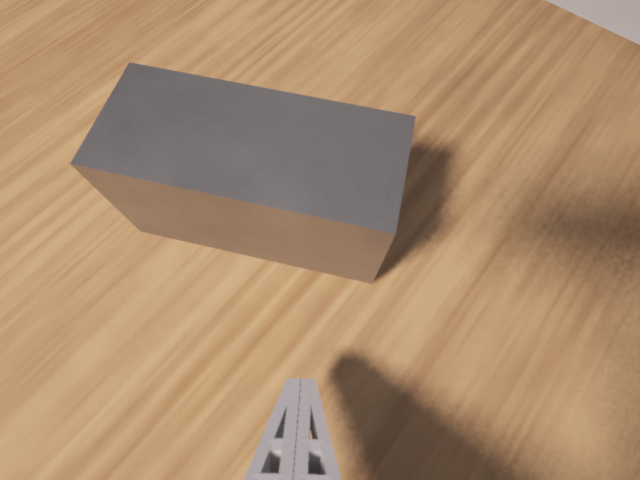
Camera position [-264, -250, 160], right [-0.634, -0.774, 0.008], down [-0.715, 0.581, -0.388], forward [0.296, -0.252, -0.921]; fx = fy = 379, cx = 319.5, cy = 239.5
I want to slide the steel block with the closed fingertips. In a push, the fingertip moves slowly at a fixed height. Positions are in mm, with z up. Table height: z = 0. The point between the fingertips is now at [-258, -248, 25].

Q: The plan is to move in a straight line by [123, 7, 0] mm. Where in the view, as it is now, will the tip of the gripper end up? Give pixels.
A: [107, 157]

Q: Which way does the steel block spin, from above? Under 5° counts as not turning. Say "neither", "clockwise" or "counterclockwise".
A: clockwise

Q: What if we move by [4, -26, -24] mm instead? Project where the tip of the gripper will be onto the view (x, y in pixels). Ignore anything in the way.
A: [347, 337]

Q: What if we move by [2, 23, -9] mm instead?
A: [243, 430]

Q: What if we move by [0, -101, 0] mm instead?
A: [500, 215]

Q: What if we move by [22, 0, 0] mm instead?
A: [261, 333]

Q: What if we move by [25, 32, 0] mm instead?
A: [178, 391]

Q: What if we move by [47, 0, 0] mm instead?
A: [221, 281]
